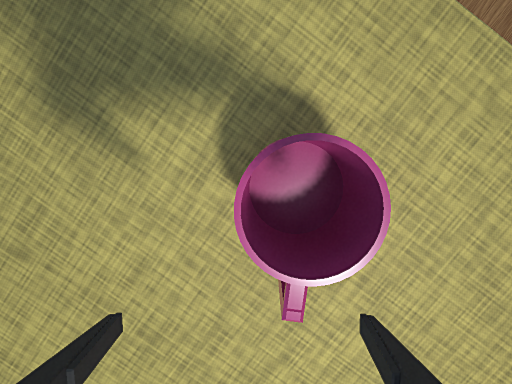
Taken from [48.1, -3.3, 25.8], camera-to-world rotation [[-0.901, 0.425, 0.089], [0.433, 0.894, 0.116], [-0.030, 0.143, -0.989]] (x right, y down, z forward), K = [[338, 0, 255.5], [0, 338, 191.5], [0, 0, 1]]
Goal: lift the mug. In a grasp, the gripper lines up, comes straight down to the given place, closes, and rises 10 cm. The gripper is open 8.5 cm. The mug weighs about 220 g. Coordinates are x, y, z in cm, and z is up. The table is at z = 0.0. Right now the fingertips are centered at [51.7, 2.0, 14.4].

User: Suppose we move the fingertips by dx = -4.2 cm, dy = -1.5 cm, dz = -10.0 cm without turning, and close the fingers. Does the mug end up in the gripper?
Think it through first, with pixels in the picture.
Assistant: Open fingertips: [234, 194] and [368, 193]
Their height above the table: 4.4 cm
Way in: clear.
The fingers overlap it by 4.8 cm from their tips.
Width at the pads: 7.7 cm
Once gripped, the pads press on it head-on.
Weight: about 220 g
Center of mass: [299, 205], 0.8 cm horizontally from the middle of where it's gripped
The pads can hold that.
Answer: Yes.

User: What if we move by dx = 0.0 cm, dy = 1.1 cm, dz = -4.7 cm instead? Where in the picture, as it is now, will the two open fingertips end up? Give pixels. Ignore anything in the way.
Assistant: [172, 291] and [342, 292]

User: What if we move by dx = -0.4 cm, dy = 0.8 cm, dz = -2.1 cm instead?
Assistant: [160, 307] and [361, 308]
